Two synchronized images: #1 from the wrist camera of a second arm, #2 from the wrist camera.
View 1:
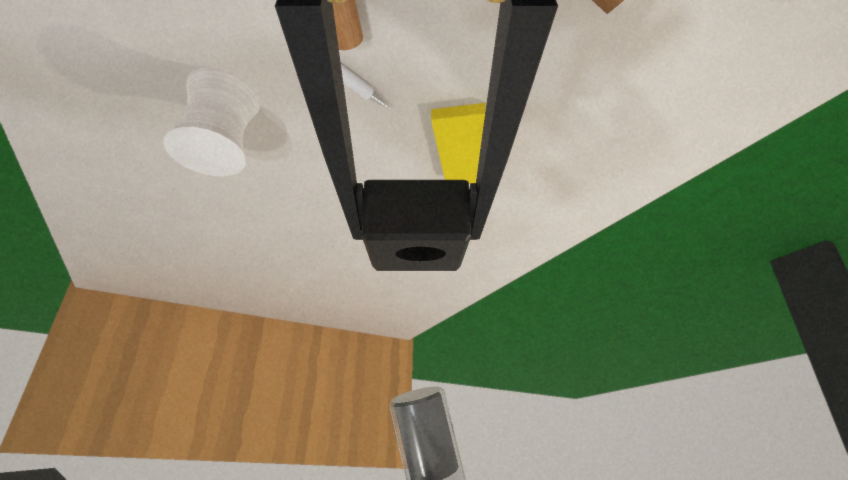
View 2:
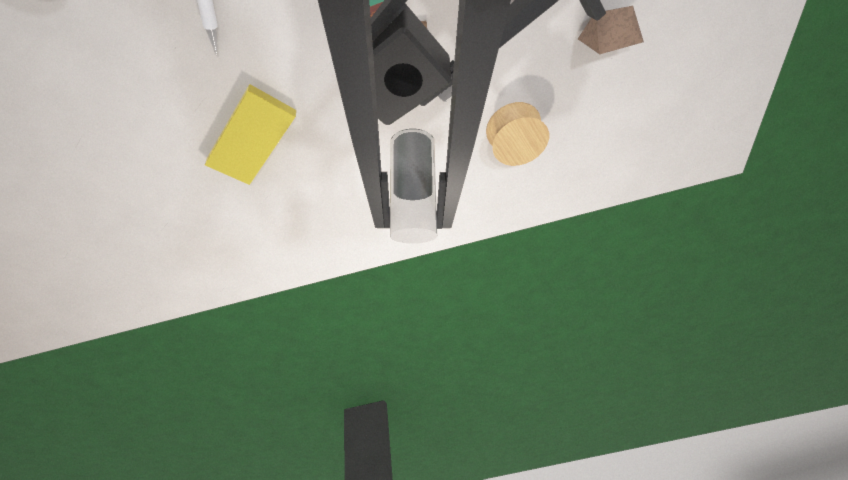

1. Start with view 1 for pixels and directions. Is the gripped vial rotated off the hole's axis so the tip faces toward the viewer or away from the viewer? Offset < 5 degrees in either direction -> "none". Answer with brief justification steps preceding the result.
If it were straight, the gripped vial would be seen about 90° from end-on
It's seen about 101° from end-on
Its rear end leans 101 - 90 = 11° away from the viewer, so its tip points toward the viewer
So: toward
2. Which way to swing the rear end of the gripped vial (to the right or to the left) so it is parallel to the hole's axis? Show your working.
Tip at [416, 394]
20 mm back along its center line: [430, 455]
If it were straight, that would be at [416, 460]
The difference has a component of 14.6 px to the right
At about 3.07 px/mm, that's 14.6 / 3.07 = 4.8 mm
Its rear end leans asin(4.8 / 20) = 14° that way, so its tip points to the left
So: left
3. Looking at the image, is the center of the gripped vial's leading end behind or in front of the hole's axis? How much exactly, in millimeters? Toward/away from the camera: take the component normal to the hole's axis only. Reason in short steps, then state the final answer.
View 1: tip at [416, 394], hole at [420, 254]
View 2: tip at [412, 139], hole at [403, 80]
Let g be the gap along the axis, d the offset away from view 1's camera, and s the offset to the right in view 1
s ≈ -1.7 mm
In view 1 it looks 47.1 mm out along the axis: 0.96 g + 0.29 d = 47.1
In view 2 it looks 4.6 mm across the axis (right is positive): -0.74 d + 0.68 s = 4.6
Solving: g = 51.4 mm, d = -7.8 mm
So: in front, 7.8 mm
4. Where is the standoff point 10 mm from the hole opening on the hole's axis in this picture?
[420, 279]
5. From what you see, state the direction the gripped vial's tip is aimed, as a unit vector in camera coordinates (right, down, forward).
[-0.24, -0.96, 0.15]
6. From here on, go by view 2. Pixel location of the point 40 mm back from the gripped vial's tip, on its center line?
[413, 226]
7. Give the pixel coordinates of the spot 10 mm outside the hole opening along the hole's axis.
[403, 92]
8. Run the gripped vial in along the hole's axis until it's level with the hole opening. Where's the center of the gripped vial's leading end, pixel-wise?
[412, 69]
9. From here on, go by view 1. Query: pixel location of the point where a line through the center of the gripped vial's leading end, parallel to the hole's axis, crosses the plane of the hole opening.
[416, 248]
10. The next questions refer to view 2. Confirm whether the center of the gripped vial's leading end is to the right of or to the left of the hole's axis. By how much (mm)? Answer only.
right, 4.7 mm
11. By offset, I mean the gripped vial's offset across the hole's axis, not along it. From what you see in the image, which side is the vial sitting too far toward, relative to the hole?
The right
